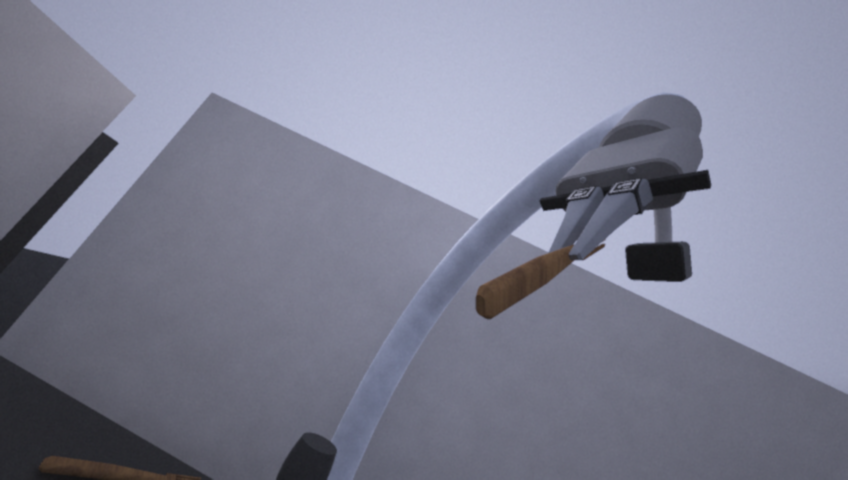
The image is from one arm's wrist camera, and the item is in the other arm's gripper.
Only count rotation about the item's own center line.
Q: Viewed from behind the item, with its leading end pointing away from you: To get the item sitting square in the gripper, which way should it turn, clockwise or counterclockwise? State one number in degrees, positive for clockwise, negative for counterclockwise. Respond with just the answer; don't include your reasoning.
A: 13
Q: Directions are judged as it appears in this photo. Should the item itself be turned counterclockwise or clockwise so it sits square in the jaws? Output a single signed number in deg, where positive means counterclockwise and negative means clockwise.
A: 13
